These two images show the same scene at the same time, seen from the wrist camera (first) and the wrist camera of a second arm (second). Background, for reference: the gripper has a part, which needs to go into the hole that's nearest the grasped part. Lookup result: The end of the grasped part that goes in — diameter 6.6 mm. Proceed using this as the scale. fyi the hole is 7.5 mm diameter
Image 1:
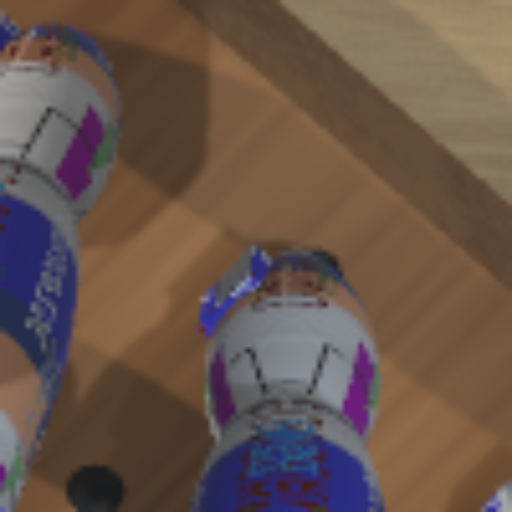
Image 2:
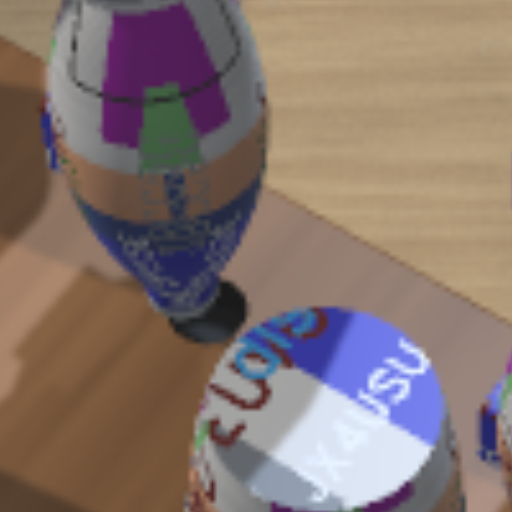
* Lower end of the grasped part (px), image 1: (295, 274)
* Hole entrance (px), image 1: (312, 275)
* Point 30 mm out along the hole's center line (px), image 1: (316, 430)
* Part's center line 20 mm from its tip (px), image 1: (293, 349)
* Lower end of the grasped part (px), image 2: (182, 293)
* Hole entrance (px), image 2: (207, 310)
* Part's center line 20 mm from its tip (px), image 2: (163, 146)
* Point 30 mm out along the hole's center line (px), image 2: (192, 119)
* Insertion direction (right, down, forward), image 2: [0.02, 0.58, 0.81]
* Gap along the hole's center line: 1.6 mm
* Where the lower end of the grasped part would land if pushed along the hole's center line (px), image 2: (183, 302)
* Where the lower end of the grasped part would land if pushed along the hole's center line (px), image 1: (295, 267)
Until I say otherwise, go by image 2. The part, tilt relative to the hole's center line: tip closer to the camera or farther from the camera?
Closer
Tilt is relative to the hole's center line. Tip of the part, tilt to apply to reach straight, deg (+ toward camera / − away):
-7°
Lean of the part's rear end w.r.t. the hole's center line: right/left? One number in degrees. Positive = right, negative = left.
-1
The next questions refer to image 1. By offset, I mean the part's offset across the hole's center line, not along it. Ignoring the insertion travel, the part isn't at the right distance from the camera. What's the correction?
Move it farther from the camera.
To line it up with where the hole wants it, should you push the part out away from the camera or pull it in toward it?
Push out
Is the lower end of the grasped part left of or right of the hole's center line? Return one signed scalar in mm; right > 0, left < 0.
-2.1
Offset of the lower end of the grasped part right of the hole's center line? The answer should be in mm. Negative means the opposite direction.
-2.1
